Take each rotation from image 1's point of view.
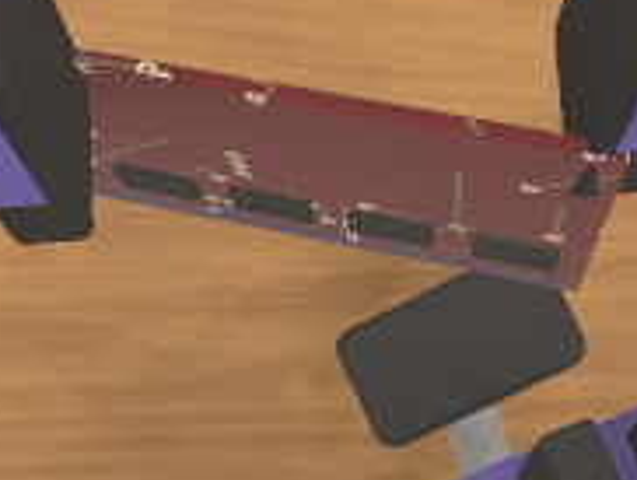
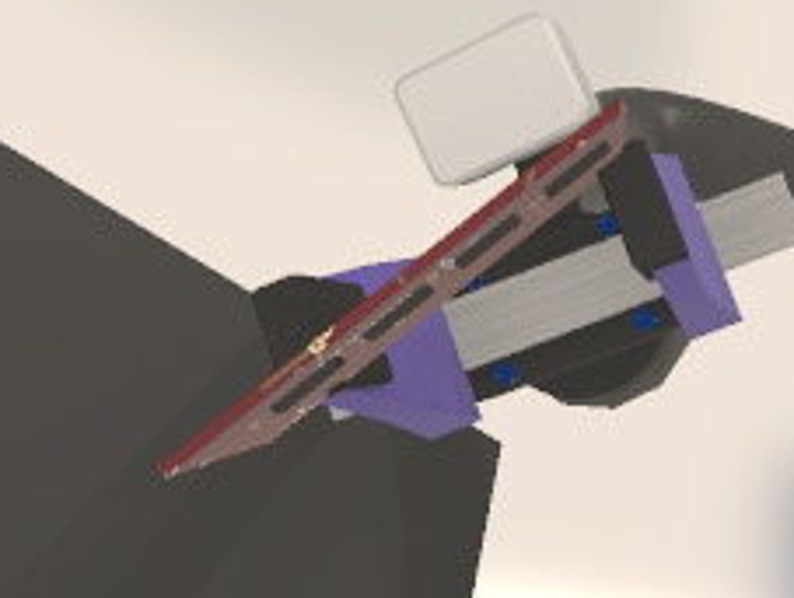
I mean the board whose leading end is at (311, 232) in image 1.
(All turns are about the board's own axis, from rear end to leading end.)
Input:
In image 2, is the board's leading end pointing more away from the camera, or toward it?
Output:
toward
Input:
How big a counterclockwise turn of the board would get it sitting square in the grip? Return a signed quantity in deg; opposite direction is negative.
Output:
18
